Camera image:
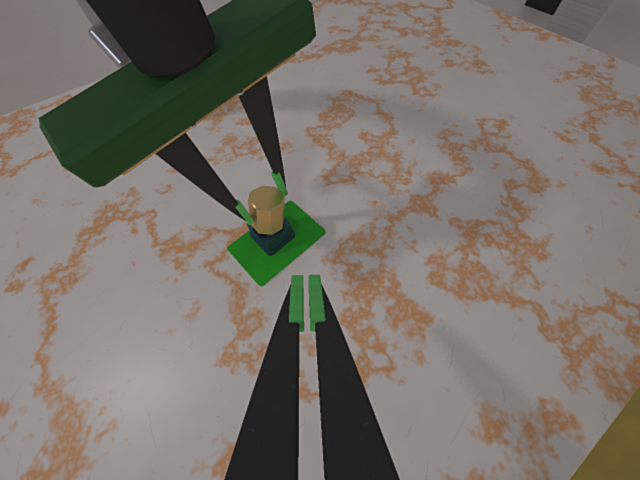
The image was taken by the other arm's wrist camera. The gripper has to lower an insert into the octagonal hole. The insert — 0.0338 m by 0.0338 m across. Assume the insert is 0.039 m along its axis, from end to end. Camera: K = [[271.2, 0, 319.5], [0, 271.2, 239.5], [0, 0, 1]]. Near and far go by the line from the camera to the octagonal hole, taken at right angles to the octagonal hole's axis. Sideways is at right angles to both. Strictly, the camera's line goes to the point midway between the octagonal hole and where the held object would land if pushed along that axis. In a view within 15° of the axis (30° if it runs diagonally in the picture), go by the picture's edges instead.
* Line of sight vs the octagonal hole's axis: 35°
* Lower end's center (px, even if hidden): (267, 222)
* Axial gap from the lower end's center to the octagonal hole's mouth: 5.0 mm

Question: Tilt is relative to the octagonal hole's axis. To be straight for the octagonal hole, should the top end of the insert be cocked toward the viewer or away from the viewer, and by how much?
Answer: Toward the viewer, 4°
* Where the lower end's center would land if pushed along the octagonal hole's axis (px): (268, 225)
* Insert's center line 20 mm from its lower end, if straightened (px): (263, 212)
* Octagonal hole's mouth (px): (268, 224)
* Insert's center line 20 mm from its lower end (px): (267, 210)
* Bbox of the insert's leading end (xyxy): [252, 211, 282, 234]
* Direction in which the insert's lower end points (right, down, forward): [-0.11, 0.60, 0.79]
